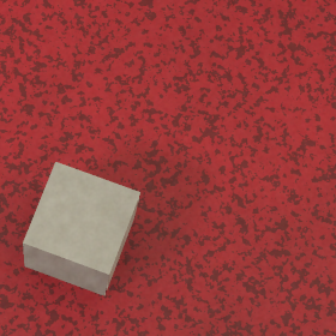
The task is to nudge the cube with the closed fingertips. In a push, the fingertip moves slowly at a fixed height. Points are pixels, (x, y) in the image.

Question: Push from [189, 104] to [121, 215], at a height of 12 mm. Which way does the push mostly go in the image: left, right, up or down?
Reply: down

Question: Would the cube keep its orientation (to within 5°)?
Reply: No.
